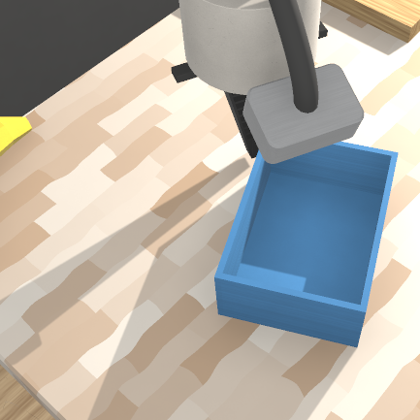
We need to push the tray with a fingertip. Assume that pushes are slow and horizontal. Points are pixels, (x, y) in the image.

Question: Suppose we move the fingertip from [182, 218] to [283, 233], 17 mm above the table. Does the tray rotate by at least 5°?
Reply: No.
